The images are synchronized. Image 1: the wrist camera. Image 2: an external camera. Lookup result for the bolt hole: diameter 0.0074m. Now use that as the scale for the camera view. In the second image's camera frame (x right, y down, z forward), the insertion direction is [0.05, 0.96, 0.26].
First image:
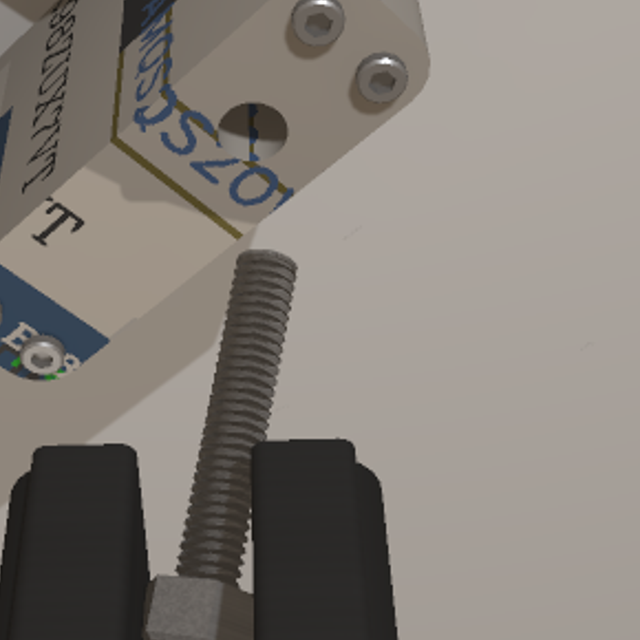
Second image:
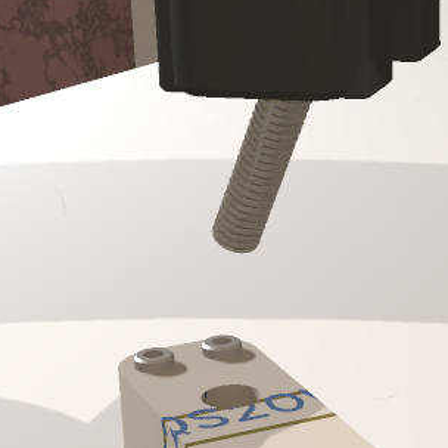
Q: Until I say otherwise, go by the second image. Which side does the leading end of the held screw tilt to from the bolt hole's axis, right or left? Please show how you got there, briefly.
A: Leading end at (234, 238)
20 mm back along its center line: (283, 102)
If it were straight, that would be at (226, 72)
The difference has a component of 54.9 px right
At about 8.8 px/mm, that's 54.9 / 8.8 = 6.2 mm
Its back end leans asin(6.2 / 20) = 18° that way, so its leading end points left
So: Left
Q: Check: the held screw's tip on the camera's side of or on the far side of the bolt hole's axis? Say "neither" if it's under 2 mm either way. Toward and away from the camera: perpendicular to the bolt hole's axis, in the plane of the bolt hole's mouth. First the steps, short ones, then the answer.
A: The second image: leading end at (234, 238), bolt hole at (231, 396)
The first image: leading end at (267, 261), bolt hole at (252, 132)
Let g be the gap along the axis, d the offset away from the second image's camera, and s the offset to the right in the second image
s ≈ 1.4 mm
In the second image it looks 18.5 mm out along the axis: 0.92 g + 0.39 d = 18.5
In the first image it looks 1.1 mm across the axis (right is positive): 0.92 d + 0.39 s = 1.1
Solving: g = 19.9 mm, d = 0.6 mm
So: neither
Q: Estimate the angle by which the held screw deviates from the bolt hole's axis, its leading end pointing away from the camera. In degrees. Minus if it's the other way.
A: 21
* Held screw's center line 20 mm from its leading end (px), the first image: (229, 461)
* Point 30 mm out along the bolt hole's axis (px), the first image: (257, 325)
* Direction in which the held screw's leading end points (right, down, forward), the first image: [0.18, -0.92, 0.36]
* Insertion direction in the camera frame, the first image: [-0.01, -0.68, 0.73]
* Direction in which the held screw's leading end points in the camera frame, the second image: [-0.26, 0.78, 0.57]
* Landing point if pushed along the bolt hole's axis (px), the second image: (242, 393)
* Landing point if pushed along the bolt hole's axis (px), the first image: (263, 140)
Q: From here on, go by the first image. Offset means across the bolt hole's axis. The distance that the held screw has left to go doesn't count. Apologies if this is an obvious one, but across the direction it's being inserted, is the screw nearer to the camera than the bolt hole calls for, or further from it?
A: further
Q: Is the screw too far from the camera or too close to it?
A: Too far from the camera, by 1.1 mm.
